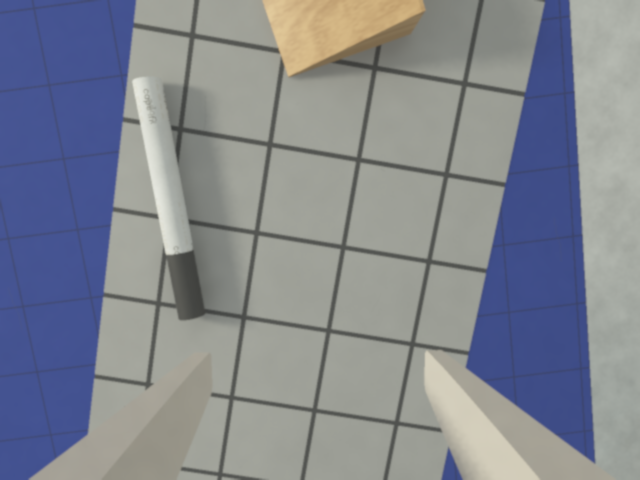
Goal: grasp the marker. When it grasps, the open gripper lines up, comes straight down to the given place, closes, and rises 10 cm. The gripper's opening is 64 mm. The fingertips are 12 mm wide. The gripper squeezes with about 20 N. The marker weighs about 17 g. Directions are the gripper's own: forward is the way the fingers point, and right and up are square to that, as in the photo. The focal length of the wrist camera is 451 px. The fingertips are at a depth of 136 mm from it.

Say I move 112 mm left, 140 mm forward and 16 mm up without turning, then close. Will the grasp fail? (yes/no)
yes
